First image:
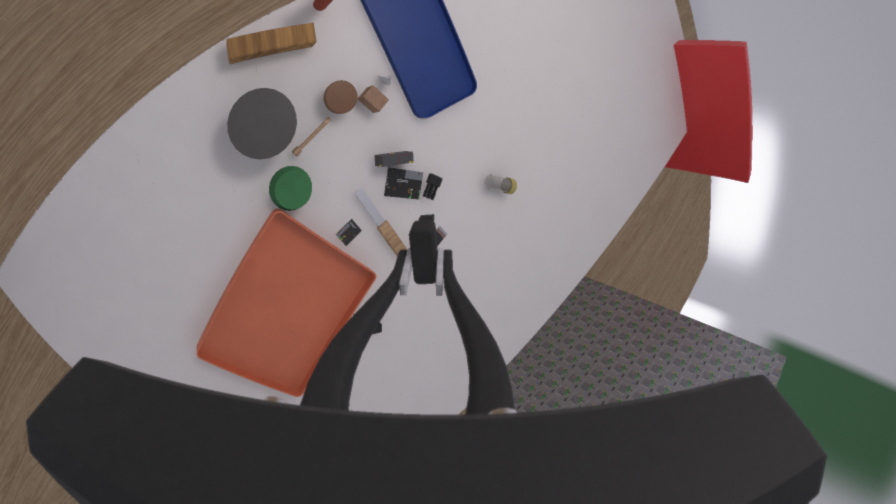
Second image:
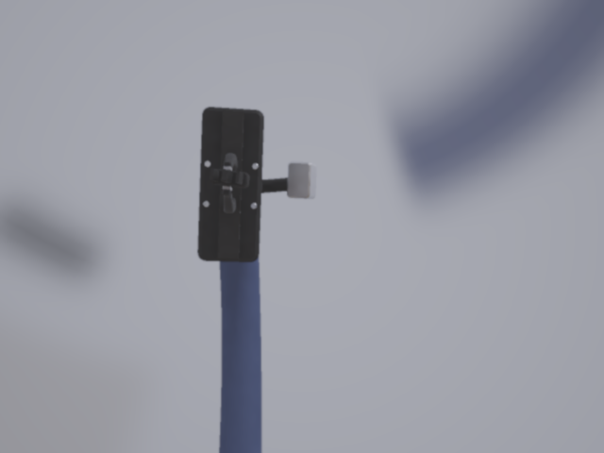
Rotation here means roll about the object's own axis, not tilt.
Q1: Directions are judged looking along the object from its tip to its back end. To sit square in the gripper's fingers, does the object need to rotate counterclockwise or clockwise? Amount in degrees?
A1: 4° counterclockwise
